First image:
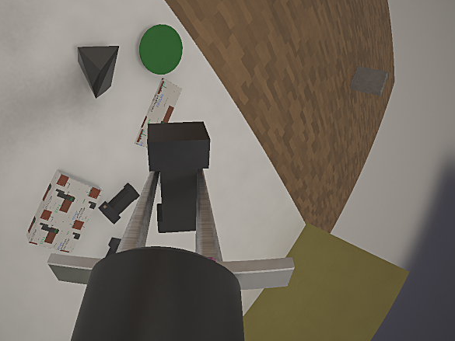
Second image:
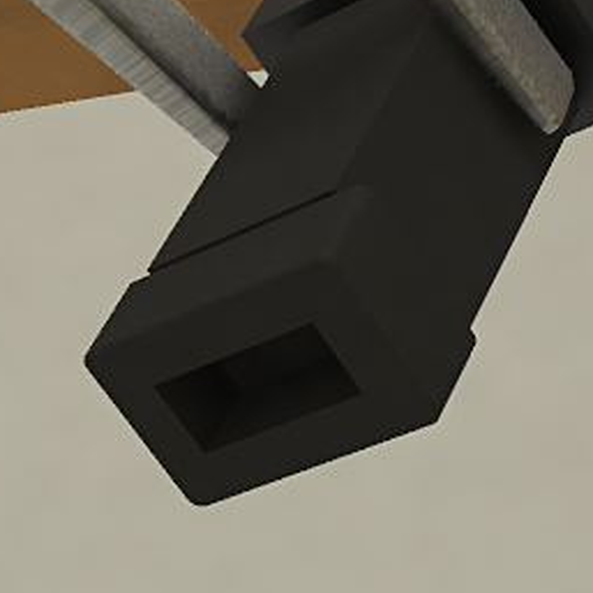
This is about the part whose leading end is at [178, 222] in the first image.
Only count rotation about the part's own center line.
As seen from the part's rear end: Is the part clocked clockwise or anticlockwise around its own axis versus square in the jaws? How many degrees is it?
anticlockwise, 8 degrees

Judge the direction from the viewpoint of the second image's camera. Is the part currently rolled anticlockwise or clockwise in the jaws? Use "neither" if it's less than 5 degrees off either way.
clockwise

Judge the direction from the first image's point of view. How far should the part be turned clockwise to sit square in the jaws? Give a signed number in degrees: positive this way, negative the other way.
8
